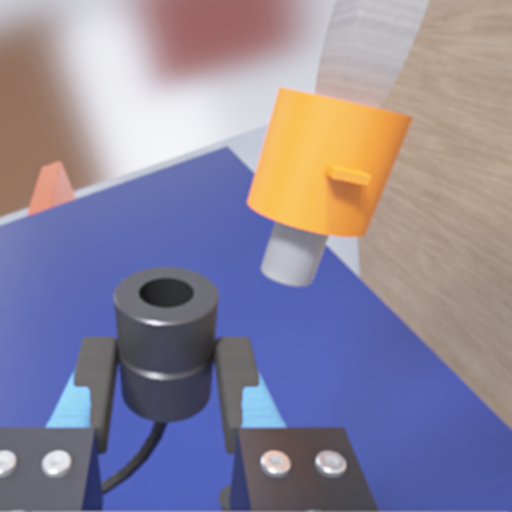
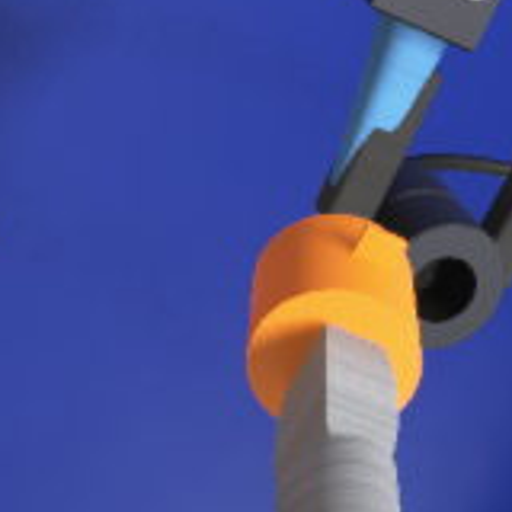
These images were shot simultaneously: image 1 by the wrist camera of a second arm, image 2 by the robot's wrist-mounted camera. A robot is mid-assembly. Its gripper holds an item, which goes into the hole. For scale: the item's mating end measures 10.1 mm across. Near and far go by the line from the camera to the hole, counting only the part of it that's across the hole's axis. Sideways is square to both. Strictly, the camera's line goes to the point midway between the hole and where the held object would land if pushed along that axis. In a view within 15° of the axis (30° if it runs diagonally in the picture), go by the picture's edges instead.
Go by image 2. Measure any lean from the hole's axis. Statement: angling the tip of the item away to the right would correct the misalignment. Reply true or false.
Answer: false

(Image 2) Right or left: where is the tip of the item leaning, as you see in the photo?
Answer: right

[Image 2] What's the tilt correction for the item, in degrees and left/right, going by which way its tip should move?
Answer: 14° left

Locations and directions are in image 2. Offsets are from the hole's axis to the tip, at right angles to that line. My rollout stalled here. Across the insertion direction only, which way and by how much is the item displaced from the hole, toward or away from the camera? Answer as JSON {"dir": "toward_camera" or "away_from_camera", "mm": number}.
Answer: {"dir": "toward_camera", "mm": 21}

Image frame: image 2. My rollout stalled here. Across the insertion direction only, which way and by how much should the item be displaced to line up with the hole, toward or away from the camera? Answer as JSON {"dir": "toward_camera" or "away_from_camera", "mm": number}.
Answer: {"dir": "away_from_camera", "mm": 21}

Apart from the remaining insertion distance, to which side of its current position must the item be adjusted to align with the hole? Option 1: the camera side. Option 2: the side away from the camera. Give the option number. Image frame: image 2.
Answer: 2

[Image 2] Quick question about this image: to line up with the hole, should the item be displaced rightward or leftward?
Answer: It should be displaced rightward.
